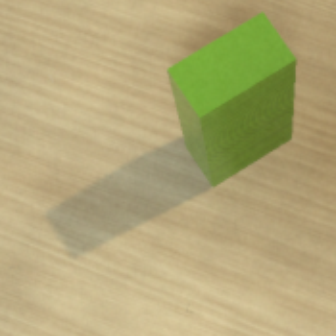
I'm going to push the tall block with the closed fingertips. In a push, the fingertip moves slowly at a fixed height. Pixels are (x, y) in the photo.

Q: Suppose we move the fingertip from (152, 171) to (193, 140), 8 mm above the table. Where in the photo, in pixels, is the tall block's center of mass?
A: (235, 107)

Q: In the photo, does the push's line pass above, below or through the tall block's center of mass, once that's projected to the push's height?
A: Above it

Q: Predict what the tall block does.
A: It slides, and turns clockwise by about 10° (seen from above).
